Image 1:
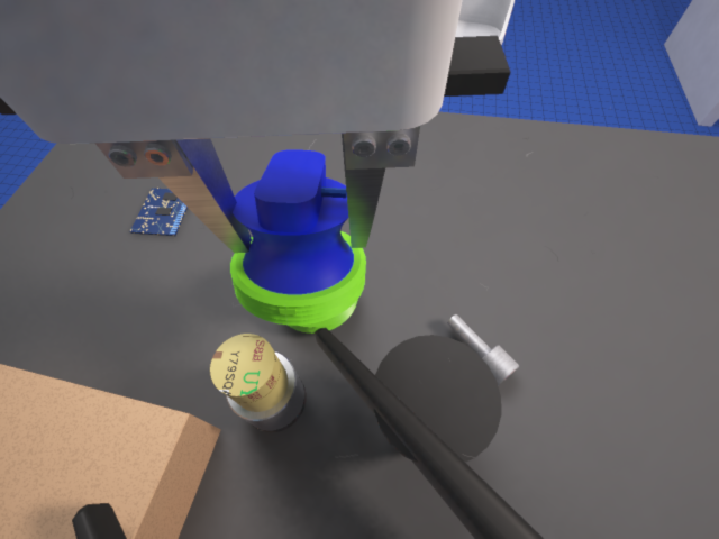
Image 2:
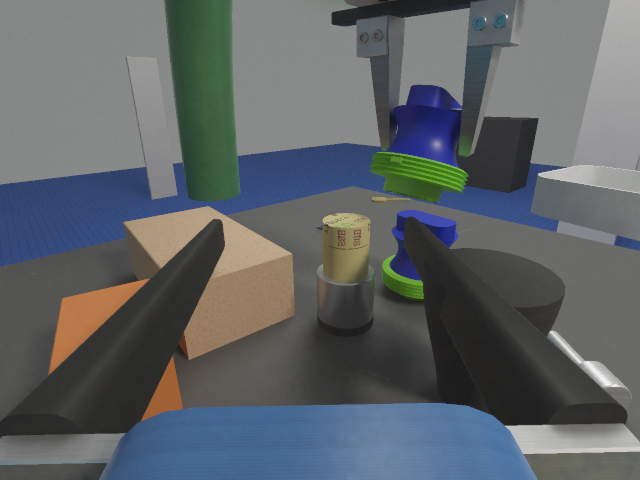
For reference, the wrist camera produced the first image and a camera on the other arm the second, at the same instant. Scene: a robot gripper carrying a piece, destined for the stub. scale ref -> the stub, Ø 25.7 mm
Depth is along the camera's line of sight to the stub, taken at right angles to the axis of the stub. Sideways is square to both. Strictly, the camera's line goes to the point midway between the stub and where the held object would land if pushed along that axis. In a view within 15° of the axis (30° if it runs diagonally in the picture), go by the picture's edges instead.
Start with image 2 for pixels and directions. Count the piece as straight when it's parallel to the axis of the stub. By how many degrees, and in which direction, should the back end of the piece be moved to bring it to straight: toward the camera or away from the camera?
15°, toward the camera
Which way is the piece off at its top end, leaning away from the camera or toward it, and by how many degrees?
Away from the camera, 15°
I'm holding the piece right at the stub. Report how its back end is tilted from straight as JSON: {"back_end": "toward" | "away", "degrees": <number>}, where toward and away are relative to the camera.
{"back_end": "away", "degrees": 15}
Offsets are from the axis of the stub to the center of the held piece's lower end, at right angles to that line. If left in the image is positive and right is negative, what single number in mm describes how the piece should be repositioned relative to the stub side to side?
+33 mm
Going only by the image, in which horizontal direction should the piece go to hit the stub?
Leftward
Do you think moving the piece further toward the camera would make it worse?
No
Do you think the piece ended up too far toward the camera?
No
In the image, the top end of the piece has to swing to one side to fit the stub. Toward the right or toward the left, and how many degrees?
Toward the left, 12°
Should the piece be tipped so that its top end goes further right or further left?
left
